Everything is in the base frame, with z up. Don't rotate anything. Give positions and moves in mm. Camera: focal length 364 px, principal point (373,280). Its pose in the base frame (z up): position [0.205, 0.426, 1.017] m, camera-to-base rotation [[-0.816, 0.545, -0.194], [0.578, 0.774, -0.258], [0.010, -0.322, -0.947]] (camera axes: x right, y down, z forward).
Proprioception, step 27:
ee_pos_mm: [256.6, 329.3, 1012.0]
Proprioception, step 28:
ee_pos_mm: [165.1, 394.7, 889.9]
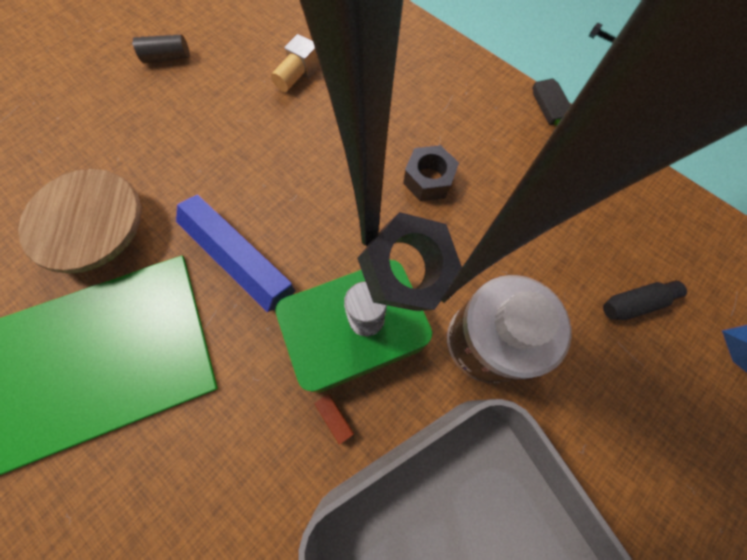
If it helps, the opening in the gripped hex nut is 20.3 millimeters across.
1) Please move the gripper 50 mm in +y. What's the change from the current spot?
[0.0, 50.0, 0.0]
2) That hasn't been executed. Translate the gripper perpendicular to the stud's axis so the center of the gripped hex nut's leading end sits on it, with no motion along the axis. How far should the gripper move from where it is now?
[15.7, -2.5, 0.0]
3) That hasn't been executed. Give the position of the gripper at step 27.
[256.6, 329.3, 1012.0]
